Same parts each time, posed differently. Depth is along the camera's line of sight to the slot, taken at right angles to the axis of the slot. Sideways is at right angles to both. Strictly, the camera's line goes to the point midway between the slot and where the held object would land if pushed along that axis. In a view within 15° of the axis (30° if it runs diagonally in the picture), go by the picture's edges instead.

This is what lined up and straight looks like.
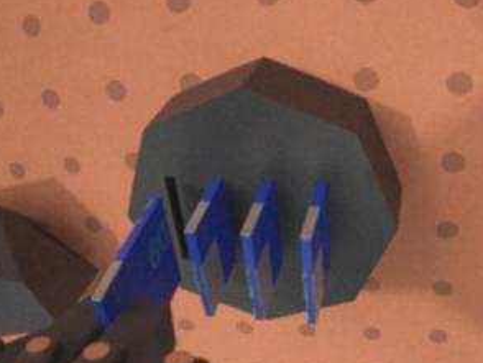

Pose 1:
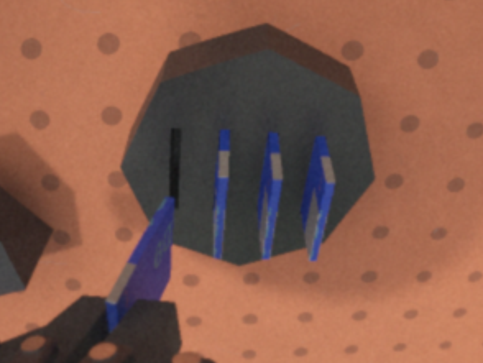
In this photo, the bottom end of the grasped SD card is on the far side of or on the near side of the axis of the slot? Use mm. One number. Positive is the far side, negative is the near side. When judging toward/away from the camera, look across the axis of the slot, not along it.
5.4

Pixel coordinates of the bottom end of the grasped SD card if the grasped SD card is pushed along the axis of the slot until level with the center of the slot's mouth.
(173, 188)

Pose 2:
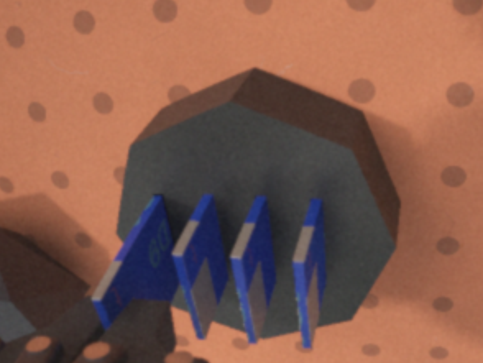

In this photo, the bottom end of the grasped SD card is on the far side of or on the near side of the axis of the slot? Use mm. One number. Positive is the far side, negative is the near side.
0.1

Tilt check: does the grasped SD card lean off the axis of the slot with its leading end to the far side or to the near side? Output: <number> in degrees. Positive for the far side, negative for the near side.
0

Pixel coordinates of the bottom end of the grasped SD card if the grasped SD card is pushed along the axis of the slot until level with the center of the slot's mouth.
(168, 238)

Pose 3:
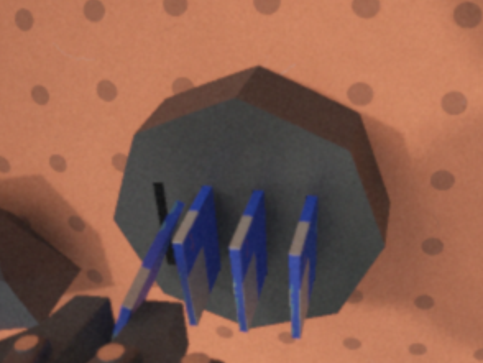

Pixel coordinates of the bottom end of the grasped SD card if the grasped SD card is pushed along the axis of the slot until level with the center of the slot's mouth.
(172, 226)

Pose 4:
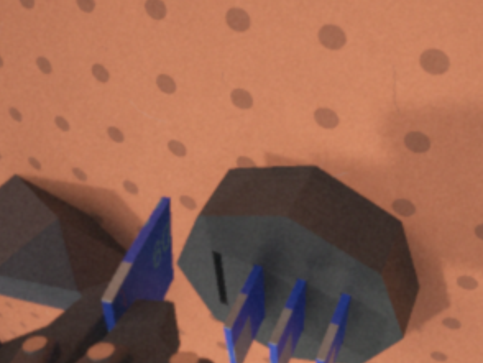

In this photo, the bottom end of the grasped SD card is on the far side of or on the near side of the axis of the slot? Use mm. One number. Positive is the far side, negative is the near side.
-21.4

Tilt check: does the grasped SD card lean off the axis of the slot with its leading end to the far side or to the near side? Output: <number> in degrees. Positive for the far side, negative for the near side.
15

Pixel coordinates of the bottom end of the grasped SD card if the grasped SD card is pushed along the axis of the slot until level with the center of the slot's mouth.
(188, 207)

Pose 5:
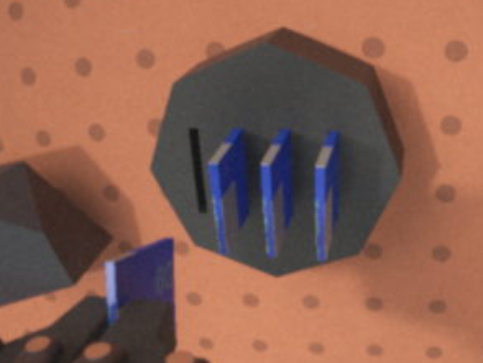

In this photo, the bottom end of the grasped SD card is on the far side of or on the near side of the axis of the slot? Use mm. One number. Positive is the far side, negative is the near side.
14.9

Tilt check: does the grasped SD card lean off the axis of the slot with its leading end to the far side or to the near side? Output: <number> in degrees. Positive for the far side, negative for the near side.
21

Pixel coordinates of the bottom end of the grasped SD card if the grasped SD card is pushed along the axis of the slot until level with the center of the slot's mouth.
(202, 230)

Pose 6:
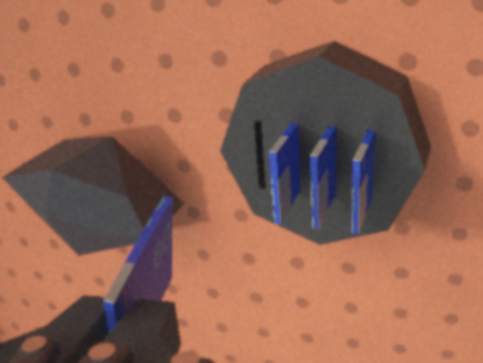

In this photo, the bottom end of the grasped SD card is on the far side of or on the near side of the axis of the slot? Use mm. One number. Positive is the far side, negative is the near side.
-7.0

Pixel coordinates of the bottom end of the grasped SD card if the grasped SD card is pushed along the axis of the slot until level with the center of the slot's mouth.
(256, 129)
